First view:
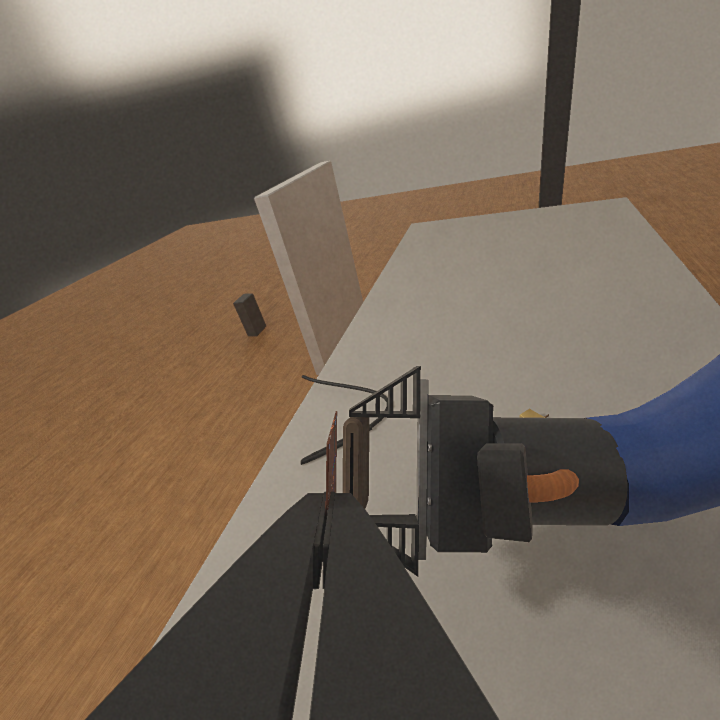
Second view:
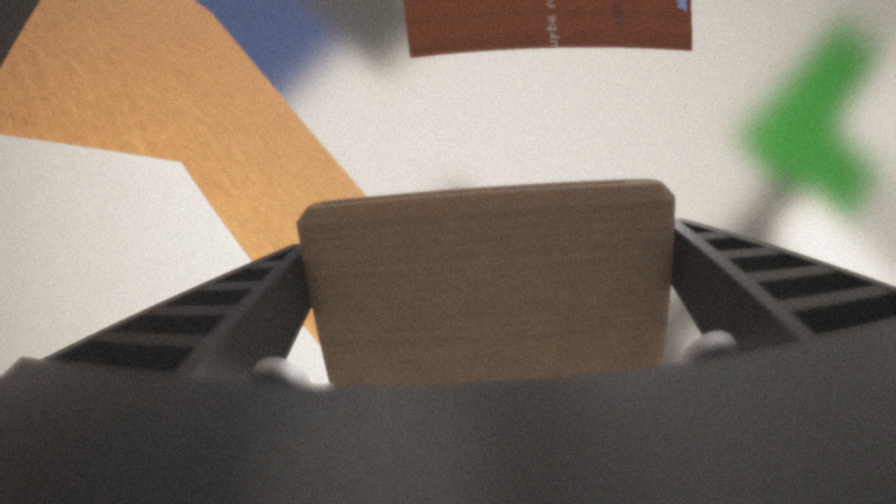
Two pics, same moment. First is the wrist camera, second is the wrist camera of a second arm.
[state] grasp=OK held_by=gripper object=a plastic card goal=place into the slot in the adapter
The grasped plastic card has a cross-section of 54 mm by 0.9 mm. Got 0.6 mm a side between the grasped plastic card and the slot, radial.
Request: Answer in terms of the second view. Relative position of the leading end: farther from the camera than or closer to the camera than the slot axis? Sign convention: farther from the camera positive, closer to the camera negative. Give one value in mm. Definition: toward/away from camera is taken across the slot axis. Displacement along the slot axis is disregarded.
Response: +6
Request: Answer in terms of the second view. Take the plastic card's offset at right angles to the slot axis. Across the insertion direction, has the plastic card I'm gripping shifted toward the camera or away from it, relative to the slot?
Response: It has shifted away from the camera.
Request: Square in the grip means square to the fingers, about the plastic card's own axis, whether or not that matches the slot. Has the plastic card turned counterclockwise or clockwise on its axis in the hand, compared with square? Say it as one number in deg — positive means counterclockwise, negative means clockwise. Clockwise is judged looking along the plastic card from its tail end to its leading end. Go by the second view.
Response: 0
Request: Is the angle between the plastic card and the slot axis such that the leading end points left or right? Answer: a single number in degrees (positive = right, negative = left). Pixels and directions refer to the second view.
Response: -1
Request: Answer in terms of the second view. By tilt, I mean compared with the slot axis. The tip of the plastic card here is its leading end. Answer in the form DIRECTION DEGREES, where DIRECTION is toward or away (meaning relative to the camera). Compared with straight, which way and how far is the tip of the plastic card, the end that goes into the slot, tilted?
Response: away 10
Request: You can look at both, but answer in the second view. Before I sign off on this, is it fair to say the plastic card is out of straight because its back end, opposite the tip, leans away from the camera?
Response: No
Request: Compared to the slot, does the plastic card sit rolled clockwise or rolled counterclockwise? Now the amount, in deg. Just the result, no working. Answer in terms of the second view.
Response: 0°
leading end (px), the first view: (335, 458)
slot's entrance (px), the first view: (351, 476)
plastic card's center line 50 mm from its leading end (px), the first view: (331, 487)
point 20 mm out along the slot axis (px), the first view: (345, 486)
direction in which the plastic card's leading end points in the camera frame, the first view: [-0.03, 0.01, 1.00]
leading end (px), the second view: (558, 48)
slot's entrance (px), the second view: (472, 190)
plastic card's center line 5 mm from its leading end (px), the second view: (556, 21)
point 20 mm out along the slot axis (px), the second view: (462, 75)
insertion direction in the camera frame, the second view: [0.09, 0.96, 0.28]
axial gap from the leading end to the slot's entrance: 25 mm
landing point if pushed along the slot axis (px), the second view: (567, 180)
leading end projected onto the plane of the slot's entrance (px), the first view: (344, 448)
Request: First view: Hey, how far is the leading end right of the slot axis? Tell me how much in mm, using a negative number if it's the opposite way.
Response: -5
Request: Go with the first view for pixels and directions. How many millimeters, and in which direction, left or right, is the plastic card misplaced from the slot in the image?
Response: 5 mm, left
